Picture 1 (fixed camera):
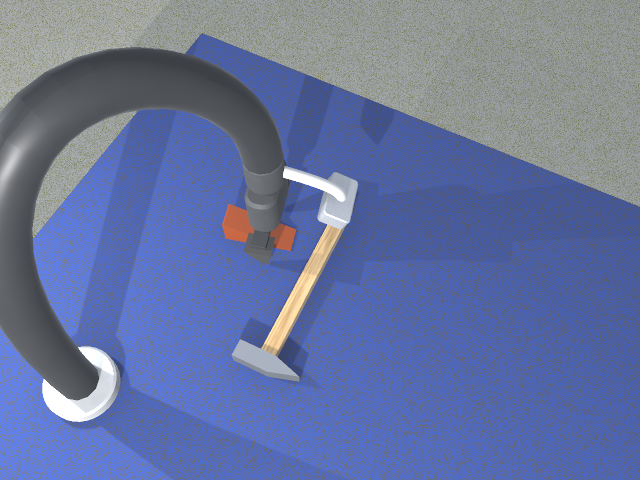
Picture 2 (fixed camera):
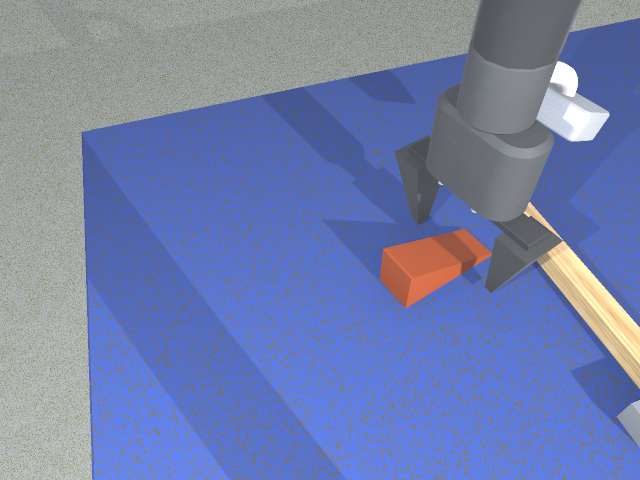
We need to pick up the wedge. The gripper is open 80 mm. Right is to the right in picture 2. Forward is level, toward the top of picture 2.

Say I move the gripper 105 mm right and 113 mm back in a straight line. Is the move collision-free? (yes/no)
no
